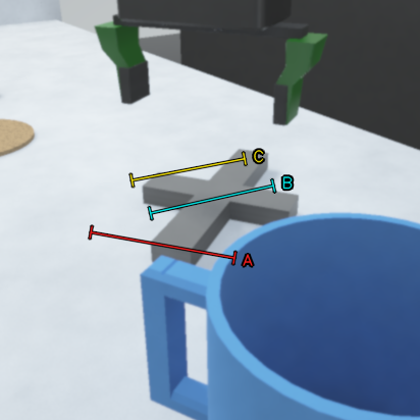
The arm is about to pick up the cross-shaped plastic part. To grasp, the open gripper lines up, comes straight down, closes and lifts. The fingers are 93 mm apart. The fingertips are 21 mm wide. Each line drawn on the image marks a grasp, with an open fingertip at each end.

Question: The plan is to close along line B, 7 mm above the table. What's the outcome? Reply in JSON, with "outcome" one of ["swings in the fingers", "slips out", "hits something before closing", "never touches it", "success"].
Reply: {"outcome": "success"}
